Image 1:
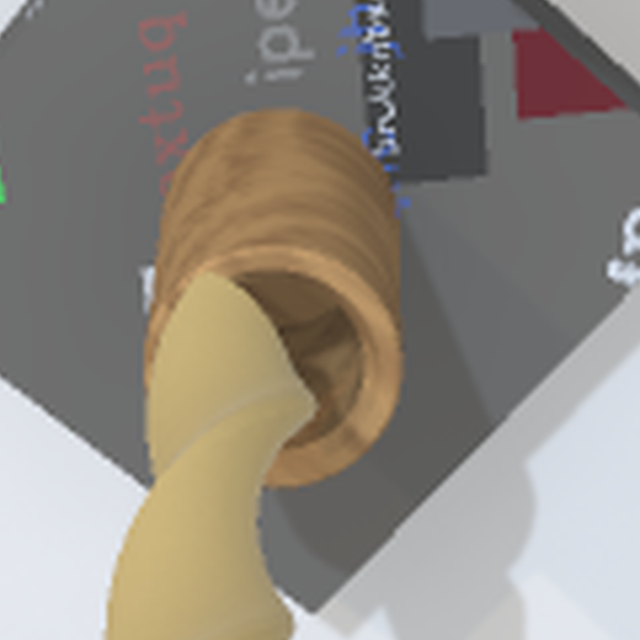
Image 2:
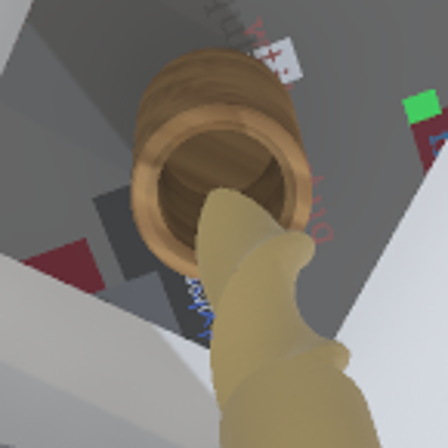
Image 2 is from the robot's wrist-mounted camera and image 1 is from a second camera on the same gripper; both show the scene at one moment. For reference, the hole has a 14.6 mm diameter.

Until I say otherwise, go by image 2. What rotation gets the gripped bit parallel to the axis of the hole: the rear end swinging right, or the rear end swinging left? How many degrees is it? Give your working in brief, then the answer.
Leading end at [250, 231]
50 mm back along its center line: [289, 403]
If it were straight, that would be at [272, 412]
The difference has a component of 17.7 px right
At about 11.55 px/mm, that's 17.7 / 11.55 = 1.5 mm
Its rear end leans asin(1.5 / 50) = 2° that way, so its leading end points left
Final answer: 2° left
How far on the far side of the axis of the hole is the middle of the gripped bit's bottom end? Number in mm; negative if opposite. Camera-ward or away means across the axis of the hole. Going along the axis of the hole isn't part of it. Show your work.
Image 2: leading end at [250, 231], hole at [221, 197]
Image 1: leading end at [241, 342], hole at [272, 373]
Let g be the gap along the axis, d the offset away from image 2's camera, and s the offset to the right in image 2
s ≈ 2.8 mm
In image 2 it looks 4.0 mm out along the axis: 0.29 g + 0.96 d - 0.02 s = 4.0
In image 1 it looks -2.1 mm out along the axis: 0.43 g - 0.9 d - 0.08 s = -2.1
Solving: g = 2.7 mm, d = 3.4 mm
Final answer: 3.4
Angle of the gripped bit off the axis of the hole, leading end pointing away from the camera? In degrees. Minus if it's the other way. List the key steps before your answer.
Leading end at [250, 231]
50 mm back along its center line: [289, 403]
If it were straight, that would be at [272, 412]
The difference has a component of 7.1 px toward the camera
At about 10.63 px/mm, that's 7.1 / 10.63 = 0.7 mm
Its rear end leans asin(0.7 / 50) = 1° that way, so its leading end points away from the camera
Final answer: 1
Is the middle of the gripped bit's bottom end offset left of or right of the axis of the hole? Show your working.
Leading end at [250, 231], hole at [221, 197]
Gap along the axis ≈ 2.7 mm
Pushed straight in, it lands at [249, 223]
Its miss has a component of 25.2 px right
Scale that way ≈ 8.86 px/mm
Offset = 25.2 / 8.86 = 2.8 mm
Final answer: right
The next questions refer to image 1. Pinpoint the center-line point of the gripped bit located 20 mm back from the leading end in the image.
[223, 465]
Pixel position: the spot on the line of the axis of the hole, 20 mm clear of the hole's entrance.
[266, 493]
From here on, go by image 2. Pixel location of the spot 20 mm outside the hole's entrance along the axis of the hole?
[226, 255]
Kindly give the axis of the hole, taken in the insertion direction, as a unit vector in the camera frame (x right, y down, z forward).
[-0.03, -0.51, 0.86]
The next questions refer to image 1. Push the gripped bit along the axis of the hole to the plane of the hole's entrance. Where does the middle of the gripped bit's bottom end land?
[242, 327]
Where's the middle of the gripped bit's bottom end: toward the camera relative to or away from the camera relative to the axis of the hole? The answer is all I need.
toward
